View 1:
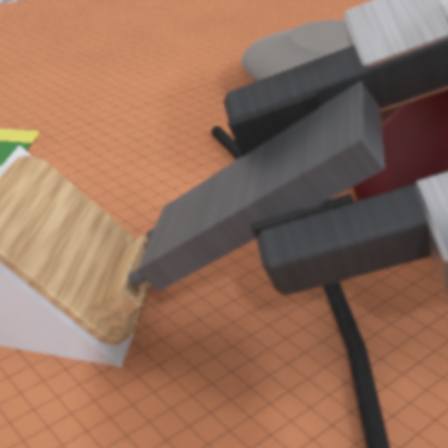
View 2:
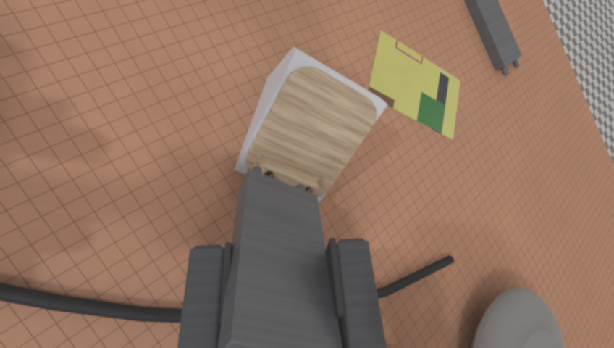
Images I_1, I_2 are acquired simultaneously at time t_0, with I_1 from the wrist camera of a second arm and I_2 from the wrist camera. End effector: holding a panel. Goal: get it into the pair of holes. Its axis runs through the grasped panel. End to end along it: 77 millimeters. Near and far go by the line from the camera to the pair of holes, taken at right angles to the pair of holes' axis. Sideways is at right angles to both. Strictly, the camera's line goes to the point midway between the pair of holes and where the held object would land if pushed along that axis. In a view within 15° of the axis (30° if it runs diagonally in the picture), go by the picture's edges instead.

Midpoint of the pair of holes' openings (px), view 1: (142, 267)
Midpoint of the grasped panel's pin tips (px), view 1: (141, 258)
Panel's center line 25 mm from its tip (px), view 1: (204, 220)
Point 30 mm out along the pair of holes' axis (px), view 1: (205, 217)
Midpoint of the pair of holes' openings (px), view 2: (288, 183)
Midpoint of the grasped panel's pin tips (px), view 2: (279, 178)
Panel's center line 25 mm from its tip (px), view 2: (280, 217)
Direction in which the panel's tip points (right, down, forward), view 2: [-0.09, -0.61, 0.79]
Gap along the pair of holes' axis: 9.7 mm
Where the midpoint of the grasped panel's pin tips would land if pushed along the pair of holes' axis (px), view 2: (277, 167)
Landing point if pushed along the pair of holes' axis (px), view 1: (121, 274)
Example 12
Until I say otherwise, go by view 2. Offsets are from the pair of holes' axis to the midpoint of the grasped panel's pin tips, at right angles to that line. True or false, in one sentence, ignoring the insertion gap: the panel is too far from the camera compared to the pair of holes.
False, it is not too far from the camera.
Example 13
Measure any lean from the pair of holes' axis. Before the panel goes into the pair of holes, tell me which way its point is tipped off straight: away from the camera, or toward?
Toward
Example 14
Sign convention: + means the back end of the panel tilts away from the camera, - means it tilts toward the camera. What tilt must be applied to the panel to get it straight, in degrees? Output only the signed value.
-5.8
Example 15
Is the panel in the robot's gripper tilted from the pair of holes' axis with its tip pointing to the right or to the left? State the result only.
Right
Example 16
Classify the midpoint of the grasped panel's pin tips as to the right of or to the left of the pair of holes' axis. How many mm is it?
4.1 mm left
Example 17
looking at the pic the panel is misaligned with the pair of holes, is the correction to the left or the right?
to the right
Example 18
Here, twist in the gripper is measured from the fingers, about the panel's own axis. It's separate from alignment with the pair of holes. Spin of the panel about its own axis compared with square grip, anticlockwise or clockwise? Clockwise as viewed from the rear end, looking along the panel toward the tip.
Clockwise
